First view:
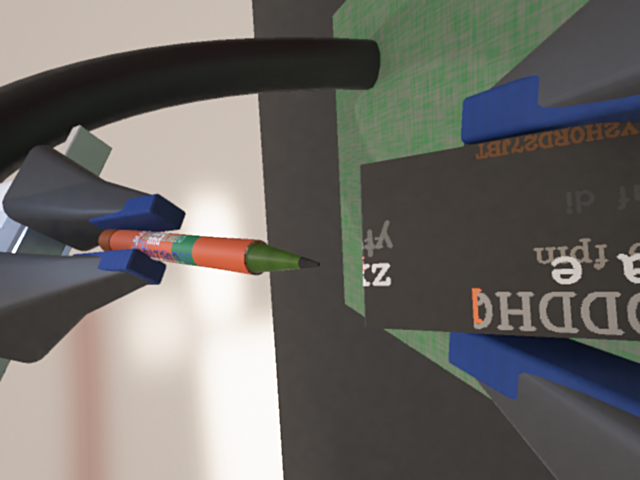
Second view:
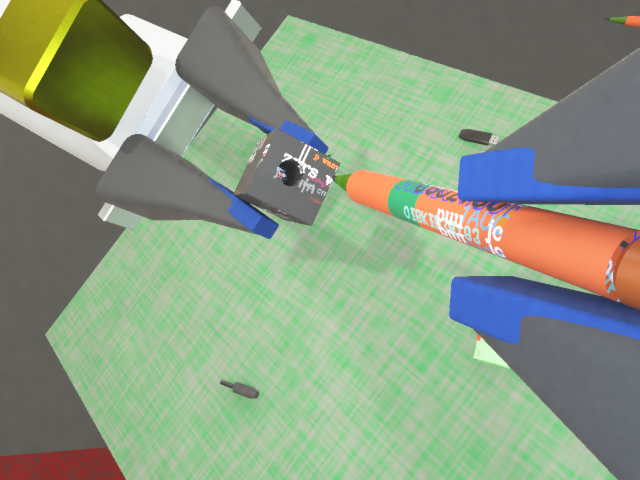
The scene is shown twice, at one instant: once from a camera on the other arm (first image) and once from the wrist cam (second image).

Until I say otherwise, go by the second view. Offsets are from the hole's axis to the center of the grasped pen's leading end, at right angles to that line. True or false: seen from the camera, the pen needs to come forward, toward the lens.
True
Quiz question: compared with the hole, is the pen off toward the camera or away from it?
Away from it
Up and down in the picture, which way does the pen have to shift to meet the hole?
Up
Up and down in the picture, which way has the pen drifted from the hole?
Down
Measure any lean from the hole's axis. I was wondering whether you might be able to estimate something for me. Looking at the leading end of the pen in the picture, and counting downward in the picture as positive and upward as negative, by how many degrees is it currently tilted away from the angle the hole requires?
-10°
